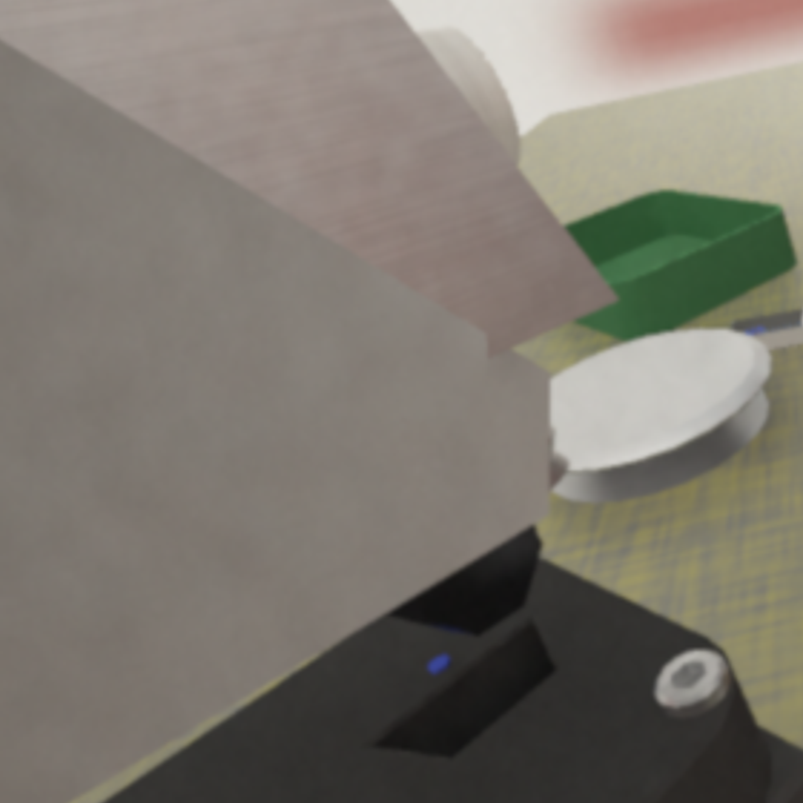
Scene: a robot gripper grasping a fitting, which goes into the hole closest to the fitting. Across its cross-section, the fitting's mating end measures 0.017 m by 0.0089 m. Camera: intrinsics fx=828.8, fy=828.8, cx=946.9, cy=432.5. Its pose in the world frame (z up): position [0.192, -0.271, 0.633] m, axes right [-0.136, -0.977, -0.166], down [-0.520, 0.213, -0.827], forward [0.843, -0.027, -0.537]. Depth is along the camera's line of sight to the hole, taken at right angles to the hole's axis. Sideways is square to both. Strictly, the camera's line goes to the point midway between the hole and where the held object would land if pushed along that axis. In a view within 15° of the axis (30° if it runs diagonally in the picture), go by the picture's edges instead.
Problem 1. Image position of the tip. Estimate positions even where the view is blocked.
(492, 613)

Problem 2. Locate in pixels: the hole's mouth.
(479, 692)

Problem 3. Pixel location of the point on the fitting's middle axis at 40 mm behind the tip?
(251, 190)

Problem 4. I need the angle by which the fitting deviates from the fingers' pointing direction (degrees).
57 degrees

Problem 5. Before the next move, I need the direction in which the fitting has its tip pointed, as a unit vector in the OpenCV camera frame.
[0.13, 0.84, 0.52]

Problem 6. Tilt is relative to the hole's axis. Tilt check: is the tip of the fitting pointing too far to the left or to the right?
left

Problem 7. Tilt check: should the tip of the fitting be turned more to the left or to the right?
right

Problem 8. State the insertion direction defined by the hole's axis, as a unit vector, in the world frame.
[0.00, 0.00, -1.00]

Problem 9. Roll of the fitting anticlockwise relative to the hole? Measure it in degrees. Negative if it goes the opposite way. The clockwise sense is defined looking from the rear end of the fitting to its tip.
-3

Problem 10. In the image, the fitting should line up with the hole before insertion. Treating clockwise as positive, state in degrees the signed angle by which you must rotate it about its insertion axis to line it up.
-3°

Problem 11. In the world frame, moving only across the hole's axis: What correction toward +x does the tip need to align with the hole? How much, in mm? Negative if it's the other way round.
-1.0

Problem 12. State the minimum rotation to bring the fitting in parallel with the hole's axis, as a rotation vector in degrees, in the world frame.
[-2, -1, 0]

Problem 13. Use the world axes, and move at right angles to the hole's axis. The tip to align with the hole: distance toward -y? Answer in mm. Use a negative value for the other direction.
-4.8
